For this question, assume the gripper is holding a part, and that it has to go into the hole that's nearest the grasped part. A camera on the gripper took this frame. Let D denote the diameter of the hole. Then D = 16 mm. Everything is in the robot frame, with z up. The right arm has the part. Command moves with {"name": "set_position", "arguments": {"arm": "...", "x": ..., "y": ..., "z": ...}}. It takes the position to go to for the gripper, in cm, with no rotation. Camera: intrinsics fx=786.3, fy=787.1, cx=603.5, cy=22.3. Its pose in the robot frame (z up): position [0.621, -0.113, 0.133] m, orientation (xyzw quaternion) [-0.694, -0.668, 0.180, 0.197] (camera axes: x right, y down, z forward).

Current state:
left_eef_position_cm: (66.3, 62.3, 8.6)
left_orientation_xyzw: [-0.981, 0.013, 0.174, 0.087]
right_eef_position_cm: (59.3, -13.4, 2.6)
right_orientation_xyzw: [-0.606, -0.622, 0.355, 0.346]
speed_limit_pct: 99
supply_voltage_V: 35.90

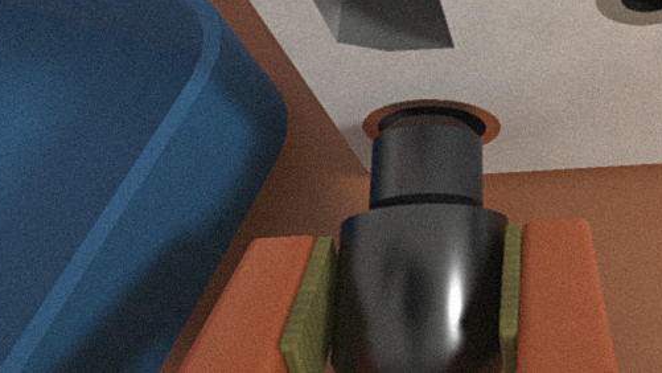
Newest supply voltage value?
35.90 V
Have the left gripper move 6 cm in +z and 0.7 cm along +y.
{"name": "set_position", "arguments": {"arm": "left", "x": 66.3, "y": 63.0, "z": 14.6}}
